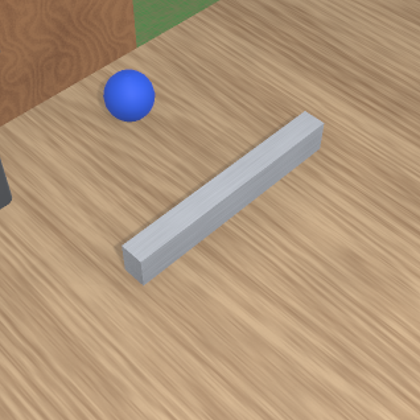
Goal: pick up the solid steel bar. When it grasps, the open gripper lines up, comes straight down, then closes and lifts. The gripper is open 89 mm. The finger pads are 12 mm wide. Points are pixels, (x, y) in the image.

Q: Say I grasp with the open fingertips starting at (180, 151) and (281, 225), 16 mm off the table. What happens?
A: It's held firmly, and lifts cleanly.
